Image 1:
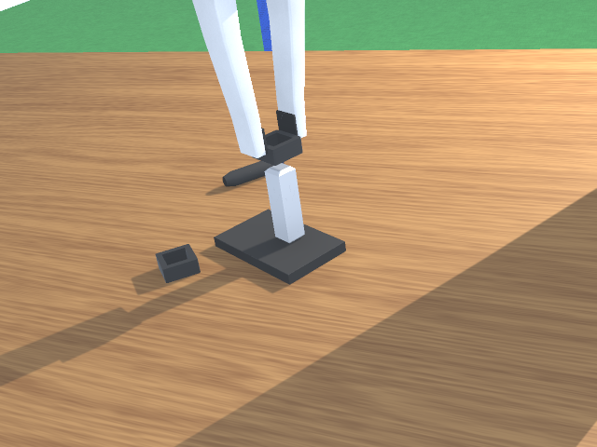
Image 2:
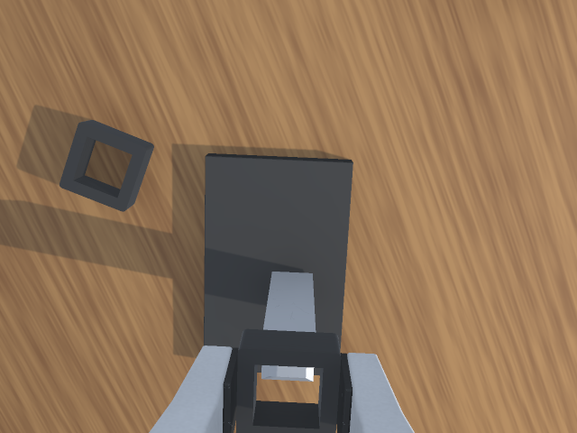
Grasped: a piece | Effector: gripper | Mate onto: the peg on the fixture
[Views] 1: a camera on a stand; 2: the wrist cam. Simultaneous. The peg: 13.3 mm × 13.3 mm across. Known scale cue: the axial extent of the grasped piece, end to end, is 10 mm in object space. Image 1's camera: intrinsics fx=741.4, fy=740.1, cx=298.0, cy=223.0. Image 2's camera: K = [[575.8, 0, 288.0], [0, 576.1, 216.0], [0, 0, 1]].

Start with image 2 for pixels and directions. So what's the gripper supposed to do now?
It's lined up and straight, so guide it straight on.
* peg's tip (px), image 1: (279, 167)
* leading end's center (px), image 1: (277, 155)
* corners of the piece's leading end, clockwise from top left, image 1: (251, 157), (279, 144), (303, 152), (275, 166)
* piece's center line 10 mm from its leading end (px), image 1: (275, 139)
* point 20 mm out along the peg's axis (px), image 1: (274, 136)
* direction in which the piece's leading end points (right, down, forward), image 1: [0.13, 0.87, 0.48]
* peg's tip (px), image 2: (288, 360)
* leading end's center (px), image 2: (288, 373)
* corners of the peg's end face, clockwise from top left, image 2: (270, 342), (307, 344), (305, 378), (268, 376)
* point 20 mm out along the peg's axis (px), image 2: (285, 404)
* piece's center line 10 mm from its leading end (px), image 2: (287, 396)
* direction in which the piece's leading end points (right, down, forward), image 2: [0.02, -0.24, 0.97]
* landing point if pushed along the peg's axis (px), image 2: (289, 358)
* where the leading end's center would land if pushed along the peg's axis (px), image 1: (279, 166)
